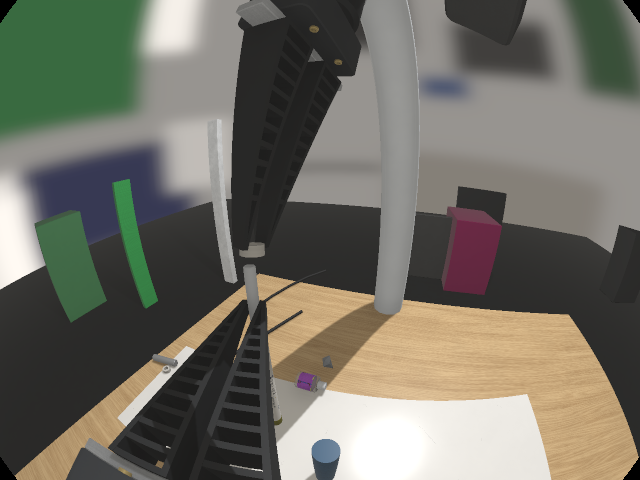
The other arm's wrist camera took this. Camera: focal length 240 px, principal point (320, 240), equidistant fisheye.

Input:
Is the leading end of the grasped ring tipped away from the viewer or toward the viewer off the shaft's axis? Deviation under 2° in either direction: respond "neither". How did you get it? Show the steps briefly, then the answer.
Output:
If it were straight, the grasped ring would be seen about 75° from end-on
It's seen about 79° from end-on
Its back end leans 79 - 75 = 4° away from the viewer, so its leading end points toward the viewer
So: Toward

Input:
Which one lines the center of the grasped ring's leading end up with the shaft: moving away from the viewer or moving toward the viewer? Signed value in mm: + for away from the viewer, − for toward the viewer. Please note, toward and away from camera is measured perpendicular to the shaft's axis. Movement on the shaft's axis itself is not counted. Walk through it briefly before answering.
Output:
Leading end at (252, 255), shaft at (249, 265)
Gap along the axis ≈ 9.2 mm
Pushed straight on, it lands at (253, 270)
Its miss has a component of 4.8 px toward the viewer
Scale that way ≈ 0.51 px/mm
Offset = 4.8 / 0.51 = 9.4 mm
So: 9.4

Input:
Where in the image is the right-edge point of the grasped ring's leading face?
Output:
(264, 254)

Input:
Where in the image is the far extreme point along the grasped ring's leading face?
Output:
(251, 252)

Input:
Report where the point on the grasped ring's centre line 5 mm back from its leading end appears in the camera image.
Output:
(252, 246)

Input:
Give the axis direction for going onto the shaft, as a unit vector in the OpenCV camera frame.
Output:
[0.02, 0.98, 0.21]

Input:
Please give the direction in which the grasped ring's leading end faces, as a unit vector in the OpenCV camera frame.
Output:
[-0.03, 0.99, 0.13]

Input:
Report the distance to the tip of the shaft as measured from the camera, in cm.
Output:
15.2 cm
